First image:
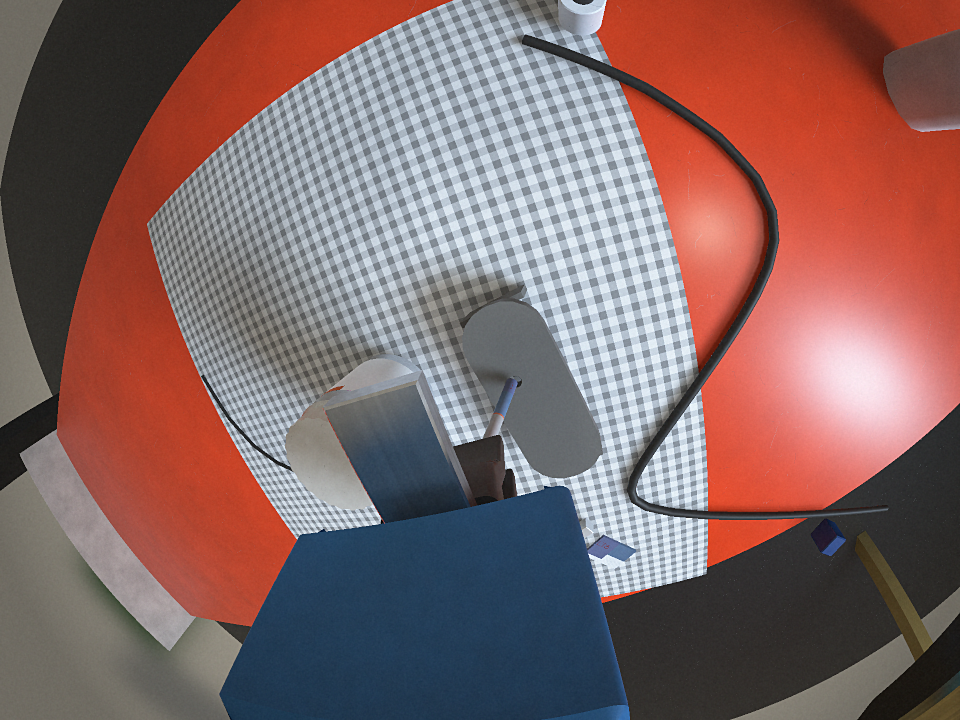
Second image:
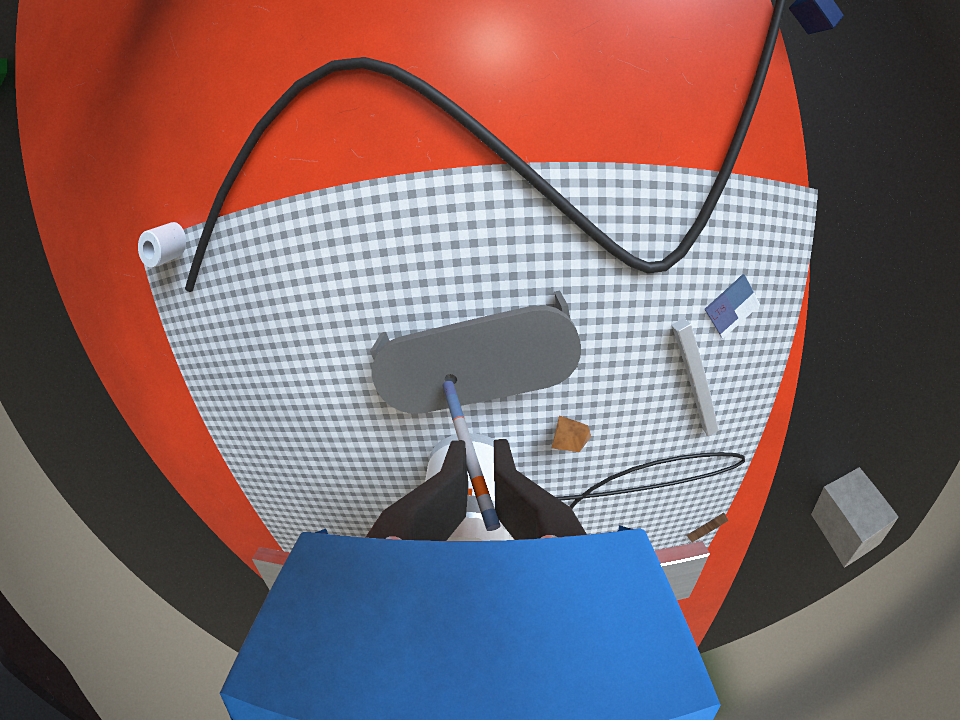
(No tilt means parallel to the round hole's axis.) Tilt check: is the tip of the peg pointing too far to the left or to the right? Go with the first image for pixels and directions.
right

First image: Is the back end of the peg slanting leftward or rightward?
It slants leftward.

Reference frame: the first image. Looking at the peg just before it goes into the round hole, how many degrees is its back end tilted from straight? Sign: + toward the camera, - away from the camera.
-21°

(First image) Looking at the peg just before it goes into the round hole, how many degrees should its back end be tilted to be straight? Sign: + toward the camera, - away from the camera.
+21°

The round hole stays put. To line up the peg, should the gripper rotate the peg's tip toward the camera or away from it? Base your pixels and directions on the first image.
Rotate the tip 21° away from the camera.

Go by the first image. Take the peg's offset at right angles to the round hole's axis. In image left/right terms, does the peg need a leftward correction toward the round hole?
No

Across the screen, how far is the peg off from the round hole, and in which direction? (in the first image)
1 mm to the left
